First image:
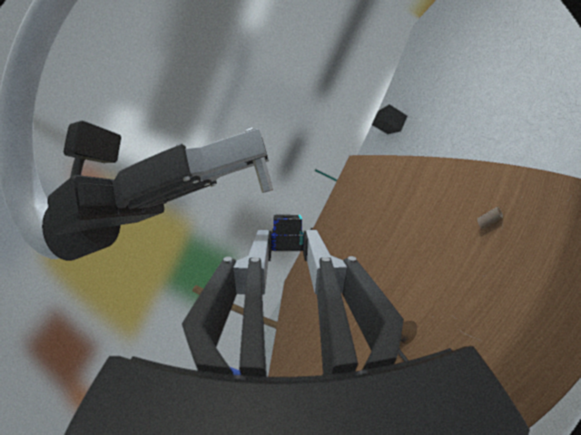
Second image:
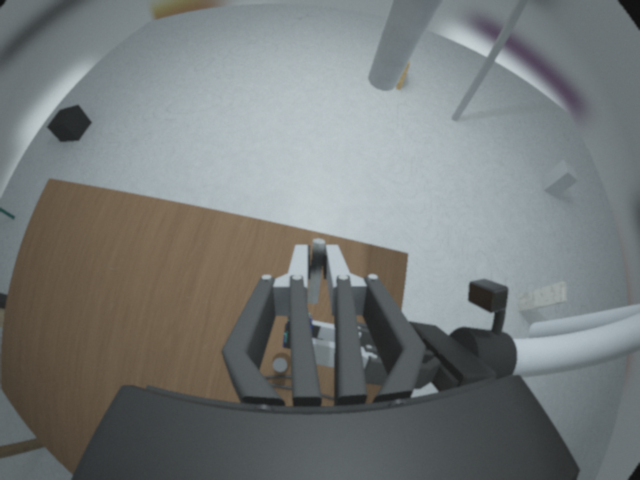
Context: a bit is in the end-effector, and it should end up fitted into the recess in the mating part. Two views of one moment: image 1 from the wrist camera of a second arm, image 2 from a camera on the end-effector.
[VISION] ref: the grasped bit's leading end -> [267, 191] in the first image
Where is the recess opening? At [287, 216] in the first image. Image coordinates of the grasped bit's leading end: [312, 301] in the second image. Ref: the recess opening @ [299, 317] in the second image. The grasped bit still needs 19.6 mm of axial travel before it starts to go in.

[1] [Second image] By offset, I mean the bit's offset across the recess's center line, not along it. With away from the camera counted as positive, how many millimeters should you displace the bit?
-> 13.9 mm
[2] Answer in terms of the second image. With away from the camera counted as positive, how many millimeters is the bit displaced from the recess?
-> -13.9 mm
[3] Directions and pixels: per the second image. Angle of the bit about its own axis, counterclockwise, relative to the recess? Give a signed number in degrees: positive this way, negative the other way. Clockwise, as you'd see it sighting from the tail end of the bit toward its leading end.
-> -2
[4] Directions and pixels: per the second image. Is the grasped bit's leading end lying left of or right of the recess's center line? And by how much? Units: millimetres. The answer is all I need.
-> right, 7.8 mm
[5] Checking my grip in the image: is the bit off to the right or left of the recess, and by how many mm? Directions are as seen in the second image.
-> Right, 7.8 mm
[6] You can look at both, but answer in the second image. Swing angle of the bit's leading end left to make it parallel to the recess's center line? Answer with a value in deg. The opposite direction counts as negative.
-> 2
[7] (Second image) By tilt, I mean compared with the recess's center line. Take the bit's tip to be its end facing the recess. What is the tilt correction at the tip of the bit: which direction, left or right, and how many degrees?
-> Left, 2°
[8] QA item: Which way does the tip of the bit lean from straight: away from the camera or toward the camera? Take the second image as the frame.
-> The tip leans 16° away from the camera.
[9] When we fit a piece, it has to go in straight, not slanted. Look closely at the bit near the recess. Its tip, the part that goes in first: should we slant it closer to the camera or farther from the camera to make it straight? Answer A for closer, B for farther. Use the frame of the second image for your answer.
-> A
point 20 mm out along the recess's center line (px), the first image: [287, 190]
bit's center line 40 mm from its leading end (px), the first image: [252, 139]
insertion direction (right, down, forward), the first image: [-0.01, 0.98, 0.21]
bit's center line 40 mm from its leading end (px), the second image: [317, 251]
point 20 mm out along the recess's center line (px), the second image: [303, 294]
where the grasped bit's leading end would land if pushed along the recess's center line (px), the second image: [308, 325]
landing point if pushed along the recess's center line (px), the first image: [268, 218]
